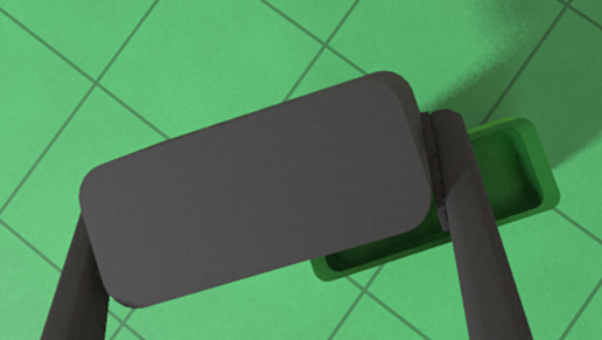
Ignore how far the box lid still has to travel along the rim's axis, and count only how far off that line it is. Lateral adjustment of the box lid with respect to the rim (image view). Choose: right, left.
Right
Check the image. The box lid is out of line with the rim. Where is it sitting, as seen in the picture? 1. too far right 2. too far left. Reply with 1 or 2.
2
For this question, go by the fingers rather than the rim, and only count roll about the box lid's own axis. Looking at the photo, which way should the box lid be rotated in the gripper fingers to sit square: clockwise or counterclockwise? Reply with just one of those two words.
clockwise
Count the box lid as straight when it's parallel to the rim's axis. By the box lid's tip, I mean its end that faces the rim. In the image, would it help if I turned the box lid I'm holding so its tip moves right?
No
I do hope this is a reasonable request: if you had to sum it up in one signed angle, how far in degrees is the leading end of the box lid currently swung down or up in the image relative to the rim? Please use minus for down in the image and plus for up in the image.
+8°
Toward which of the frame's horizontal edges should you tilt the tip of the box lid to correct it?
Toward the bottom edge
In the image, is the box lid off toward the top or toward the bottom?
Top
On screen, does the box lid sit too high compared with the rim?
Yes
